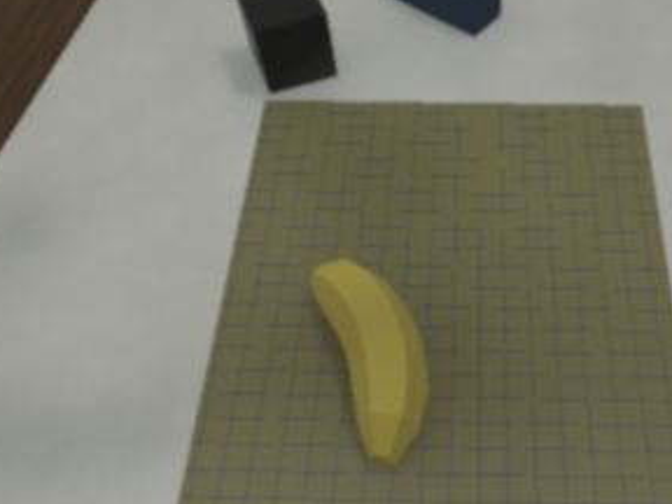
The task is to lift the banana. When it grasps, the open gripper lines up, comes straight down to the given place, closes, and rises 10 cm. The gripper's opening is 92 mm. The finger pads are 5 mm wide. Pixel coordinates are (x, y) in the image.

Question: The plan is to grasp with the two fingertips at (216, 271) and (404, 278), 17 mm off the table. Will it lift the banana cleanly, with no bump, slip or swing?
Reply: No.
